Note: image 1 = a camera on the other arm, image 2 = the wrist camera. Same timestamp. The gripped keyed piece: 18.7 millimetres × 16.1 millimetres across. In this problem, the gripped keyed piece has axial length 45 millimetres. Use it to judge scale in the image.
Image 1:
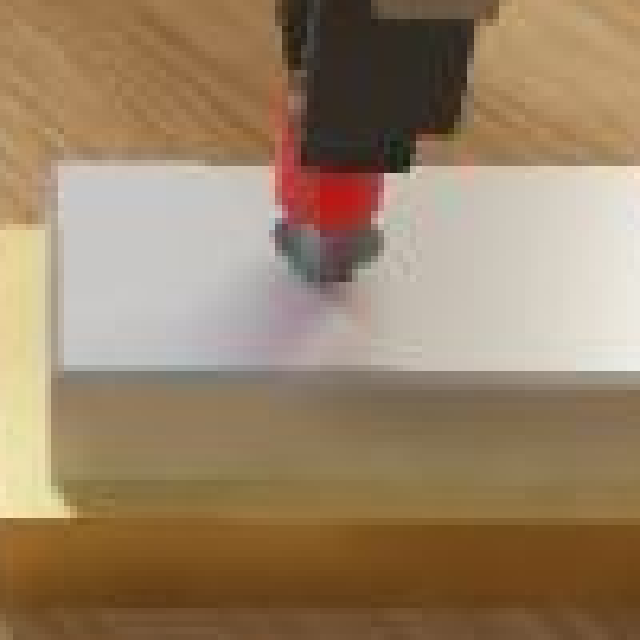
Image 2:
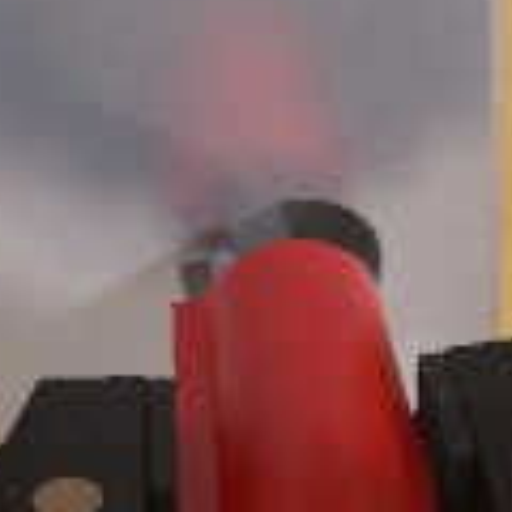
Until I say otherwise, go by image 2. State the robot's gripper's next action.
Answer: Move the gripped keyed piece 1.3 mm right and 1.2 mm away from the camera. Then slide it straight in.
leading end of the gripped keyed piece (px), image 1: (327, 198)
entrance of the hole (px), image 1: (327, 236)
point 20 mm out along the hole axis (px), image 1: (340, 126)
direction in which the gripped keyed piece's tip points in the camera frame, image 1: [-0.02, 0.83, 0.55]
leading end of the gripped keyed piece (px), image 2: (289, 310)
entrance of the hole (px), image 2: (296, 273)
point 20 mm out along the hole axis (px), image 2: (320, 391)
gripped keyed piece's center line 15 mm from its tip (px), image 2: (306, 405)
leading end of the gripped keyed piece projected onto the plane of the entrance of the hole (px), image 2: (281, 266)
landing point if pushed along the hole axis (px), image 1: (322, 242)

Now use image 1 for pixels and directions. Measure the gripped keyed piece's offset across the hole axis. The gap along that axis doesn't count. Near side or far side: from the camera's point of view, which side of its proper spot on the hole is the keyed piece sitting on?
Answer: Near side

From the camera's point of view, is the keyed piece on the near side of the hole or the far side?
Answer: The near side.
